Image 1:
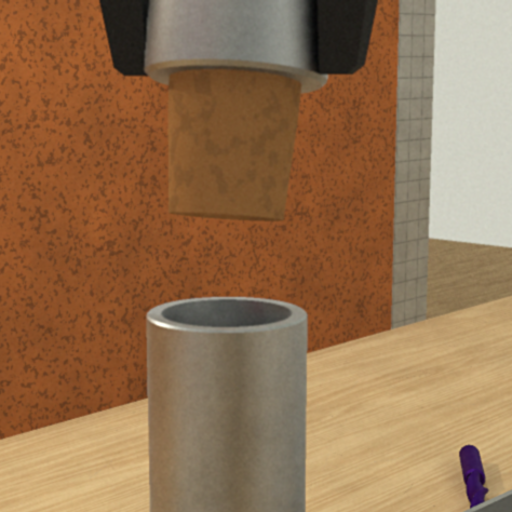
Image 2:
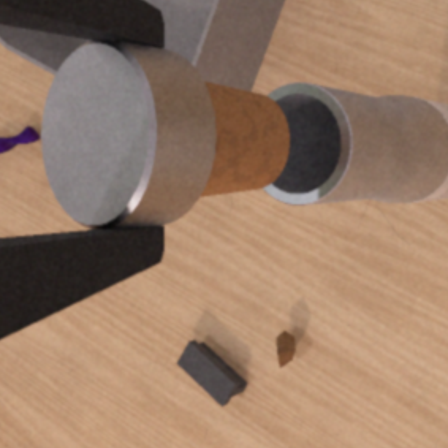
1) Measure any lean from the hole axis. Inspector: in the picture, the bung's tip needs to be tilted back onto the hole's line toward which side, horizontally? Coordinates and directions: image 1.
Right

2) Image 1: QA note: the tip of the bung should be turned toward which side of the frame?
Right

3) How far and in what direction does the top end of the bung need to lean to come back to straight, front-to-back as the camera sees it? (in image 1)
10° toward the camera

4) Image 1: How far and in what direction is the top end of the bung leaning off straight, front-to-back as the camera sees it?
10° away from the camera
